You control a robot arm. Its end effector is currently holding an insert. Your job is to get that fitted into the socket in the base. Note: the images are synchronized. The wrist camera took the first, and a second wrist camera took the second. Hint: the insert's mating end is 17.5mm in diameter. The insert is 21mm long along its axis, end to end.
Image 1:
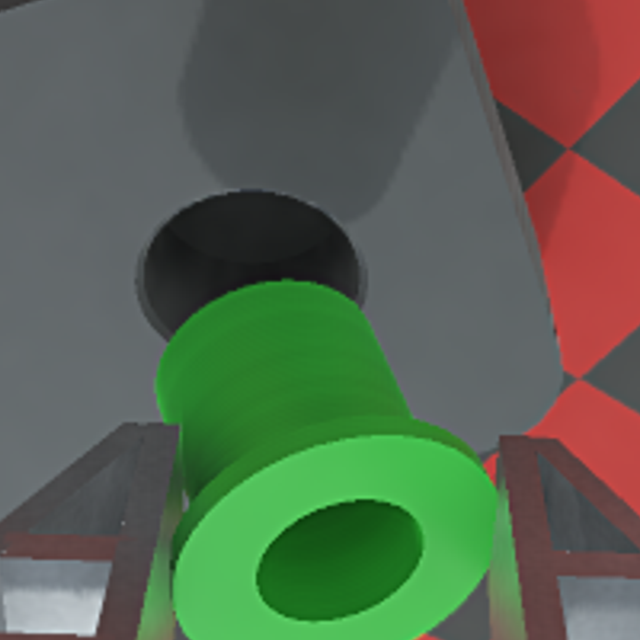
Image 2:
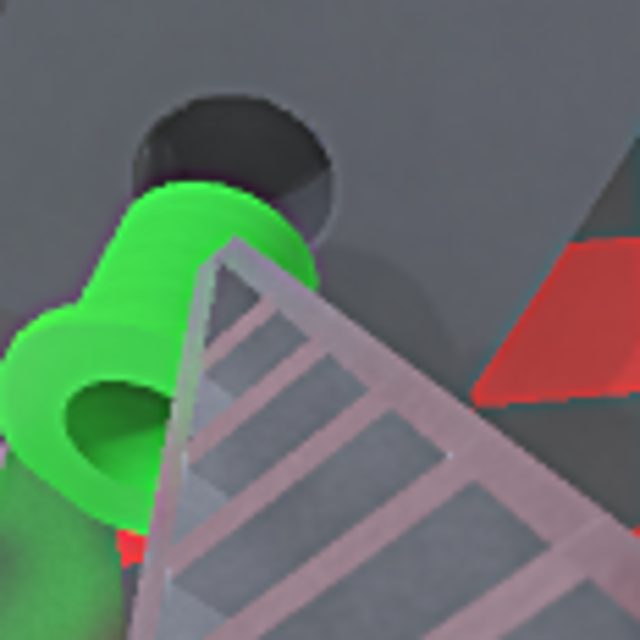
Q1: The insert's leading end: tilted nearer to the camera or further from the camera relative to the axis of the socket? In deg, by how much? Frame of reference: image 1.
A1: 0 deg
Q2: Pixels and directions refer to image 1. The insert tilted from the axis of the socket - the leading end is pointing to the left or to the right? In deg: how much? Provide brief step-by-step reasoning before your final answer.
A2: Leading end at (267, 370)
20 mm back along its center line: (338, 556)
If it were straight, that would be at (268, 562)
The difference has a component of 70.0 px to the right
At about 14.51 px/mm, that's 70.0 / 14.51 = 4.8 mm
Its rear end leans asin(4.8 / 20) = 14° that way, so its leading end points to the left
=> 14 deg left
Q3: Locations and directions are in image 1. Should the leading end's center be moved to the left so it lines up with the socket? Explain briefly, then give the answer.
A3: Leading end at (267, 370), socket at (252, 284)
Gap along the axis ≈ 11.5 mm
Pushed straight in, it lands at (266, 278)
Its miss has a component of 13.9 px to the right
Scale that way ≈ 12.15 px/mm
Offset = 13.9 / 12.15 = 1.1 mm
=> Yes
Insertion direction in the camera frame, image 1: [-0.06, -0.67, 0.74]
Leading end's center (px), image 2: (216, 265)
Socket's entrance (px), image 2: (235, 188)
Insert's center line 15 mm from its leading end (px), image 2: (161, 387)
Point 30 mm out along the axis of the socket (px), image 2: (190, 379)
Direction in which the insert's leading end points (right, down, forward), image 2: [0.29, -0.65, 0.70]
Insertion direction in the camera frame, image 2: [0.13, -0.53, 0.84]
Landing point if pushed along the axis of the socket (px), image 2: (231, 200)
